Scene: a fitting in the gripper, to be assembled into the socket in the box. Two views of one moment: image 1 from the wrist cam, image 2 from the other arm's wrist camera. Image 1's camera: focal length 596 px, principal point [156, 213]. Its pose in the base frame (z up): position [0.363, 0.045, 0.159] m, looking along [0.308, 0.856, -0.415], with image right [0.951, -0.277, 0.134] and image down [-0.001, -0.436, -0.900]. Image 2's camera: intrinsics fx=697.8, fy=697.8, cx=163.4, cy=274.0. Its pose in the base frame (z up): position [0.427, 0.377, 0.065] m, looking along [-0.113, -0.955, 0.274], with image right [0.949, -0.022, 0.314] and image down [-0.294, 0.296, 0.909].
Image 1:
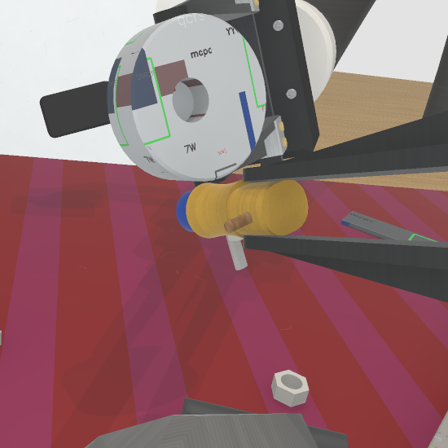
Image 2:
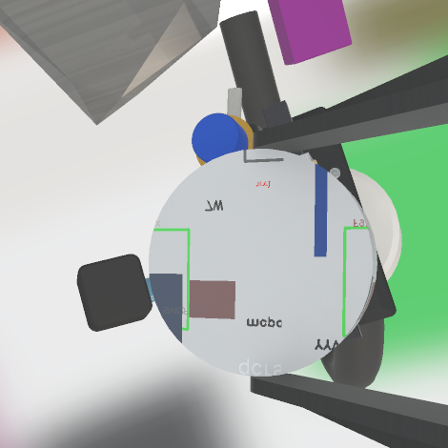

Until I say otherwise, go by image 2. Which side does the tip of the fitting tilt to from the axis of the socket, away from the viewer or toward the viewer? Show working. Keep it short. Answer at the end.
Tip at [214, 137]
10 mm back along its center line: [226, 147]
If it were straight, that would be at [225, 143]
The difference has a component of 2.1 px toward the viewer
At about 3.59 px/mm, that's 2.1 / 3.59 = 0.6 mm
Its back end leans asin(0.6 / 10) = 3° that way, so its tip points away from the viewer
=> away
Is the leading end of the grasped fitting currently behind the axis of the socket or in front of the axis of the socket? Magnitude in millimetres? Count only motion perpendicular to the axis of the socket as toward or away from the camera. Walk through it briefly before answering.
Image 2: tip at [214, 137], socket at [248, 265]
Image 1: tip at [192, 211], socket at [190, 100]
Let g be the gap along the axis, d the offset away from image 2's camera, and s the offset downward in image 2
s ≈ -27.6 mm
In image 2 it looks -8.2 mm out along the axis: 0.24 g - 0.91 d - 0.33 s = -8.2
In image 1 it looks -3.9 mm out along the axis: 0.57 g - 0.74 d - 0.35 s = -3.9
Solving: g = 1.4 mm, d = 19.4 mm
=> 19.4 mm behind
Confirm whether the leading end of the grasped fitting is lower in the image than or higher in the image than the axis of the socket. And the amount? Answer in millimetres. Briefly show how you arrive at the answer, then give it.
Tip at [214, 137], socket at [248, 265]
Gap along the axis ≈ 0.7 mm
Pushed straight in, it lands at [214, 136]
Its miss has a component of 111.7 px toward the top of the picture
Scale that way ≈ 4.04 px/mm
Offset = 111.7 / 4.04 = 27.6 mm
=> 27.6 mm higher
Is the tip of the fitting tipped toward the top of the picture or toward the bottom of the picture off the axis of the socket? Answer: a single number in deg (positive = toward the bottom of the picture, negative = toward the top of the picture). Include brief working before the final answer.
Tip at [214, 137]
10 mm back along its center line: [226, 147]
If it were straight, that would be at [225, 143]
The difference has a component of 2.9 px toward the bottom of the picture
At about 3.83 px/mm, that's 2.9 / 3.83 = 0.8 mm
Its back end leans asin(0.8 / 10) = 5° that way, so its tip points toward the top of the picture
=> -5
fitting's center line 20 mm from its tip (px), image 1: [234, 209]
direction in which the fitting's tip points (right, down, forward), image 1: [-0.52, 0.02, 0.85]
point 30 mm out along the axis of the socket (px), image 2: [273, 265]
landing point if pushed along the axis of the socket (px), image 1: [191, 210]
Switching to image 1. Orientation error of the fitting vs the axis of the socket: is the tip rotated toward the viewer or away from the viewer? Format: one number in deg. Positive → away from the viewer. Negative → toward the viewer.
0
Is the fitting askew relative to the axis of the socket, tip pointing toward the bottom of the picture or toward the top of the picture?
down
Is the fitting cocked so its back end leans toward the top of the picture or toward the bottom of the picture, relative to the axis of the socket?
up
